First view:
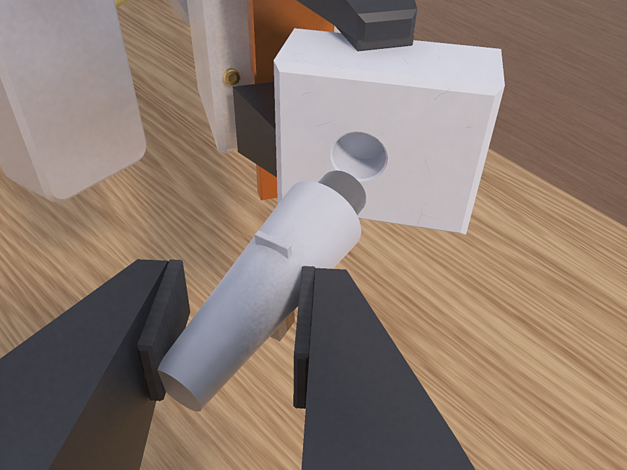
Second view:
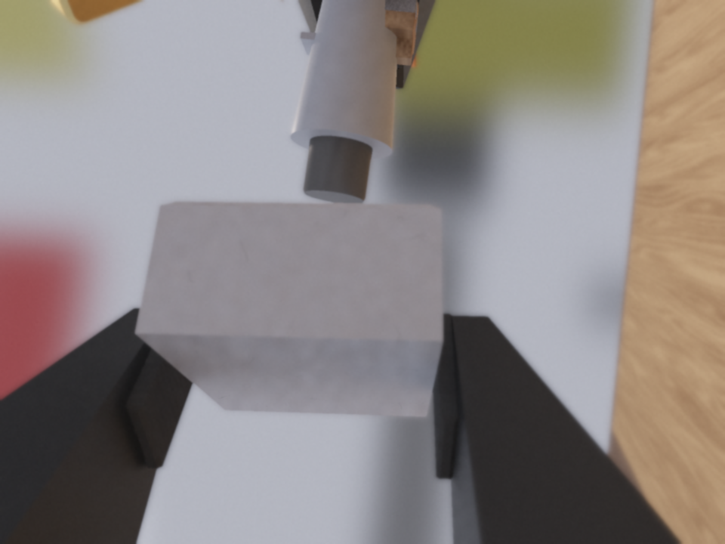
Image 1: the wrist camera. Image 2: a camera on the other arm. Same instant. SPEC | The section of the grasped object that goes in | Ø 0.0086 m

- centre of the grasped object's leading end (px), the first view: (344, 190)
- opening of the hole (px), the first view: (358, 157)
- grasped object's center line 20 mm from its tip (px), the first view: (279, 269)
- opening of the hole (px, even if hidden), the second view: (319, 257)
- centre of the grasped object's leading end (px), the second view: (333, 197)
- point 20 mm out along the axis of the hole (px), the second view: (328, 130)
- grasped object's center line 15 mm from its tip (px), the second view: (349, 89)
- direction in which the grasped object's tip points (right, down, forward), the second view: [-0.14, 0.99, -0.07]
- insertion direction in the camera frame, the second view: [-0.04, 0.91, -0.40]
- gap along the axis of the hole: 8 mm
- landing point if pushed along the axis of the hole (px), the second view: (329, 254)
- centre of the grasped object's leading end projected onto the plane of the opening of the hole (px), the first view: (352, 163)

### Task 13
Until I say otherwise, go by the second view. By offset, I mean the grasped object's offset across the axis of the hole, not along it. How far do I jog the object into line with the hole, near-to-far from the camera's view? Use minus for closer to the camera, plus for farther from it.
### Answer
+1 mm

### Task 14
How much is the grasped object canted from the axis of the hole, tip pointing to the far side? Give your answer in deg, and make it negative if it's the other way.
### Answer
20

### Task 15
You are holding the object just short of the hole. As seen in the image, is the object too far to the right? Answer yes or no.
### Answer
Yes

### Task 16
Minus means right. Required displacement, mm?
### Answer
1 mm

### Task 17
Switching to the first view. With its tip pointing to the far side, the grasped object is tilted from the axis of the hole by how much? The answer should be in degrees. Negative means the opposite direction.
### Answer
-10

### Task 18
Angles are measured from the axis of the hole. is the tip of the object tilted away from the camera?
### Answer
no
